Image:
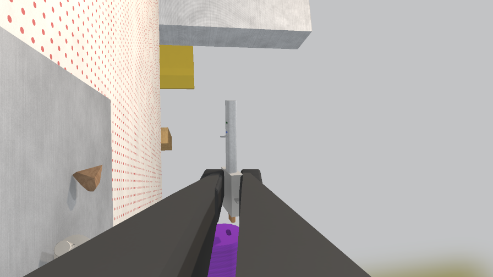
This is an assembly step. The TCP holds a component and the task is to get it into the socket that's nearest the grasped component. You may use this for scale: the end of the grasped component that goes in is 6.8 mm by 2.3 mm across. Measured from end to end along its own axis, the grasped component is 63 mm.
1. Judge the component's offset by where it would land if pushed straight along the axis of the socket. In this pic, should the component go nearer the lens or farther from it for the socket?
Farther
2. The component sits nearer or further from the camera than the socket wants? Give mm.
Nearer, 1.8 mm.
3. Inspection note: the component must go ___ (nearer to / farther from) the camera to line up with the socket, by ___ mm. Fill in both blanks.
Farther from, 1.8 mm
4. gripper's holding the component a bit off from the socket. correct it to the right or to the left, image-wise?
to the left
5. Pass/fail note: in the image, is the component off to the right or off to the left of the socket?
Off to the right
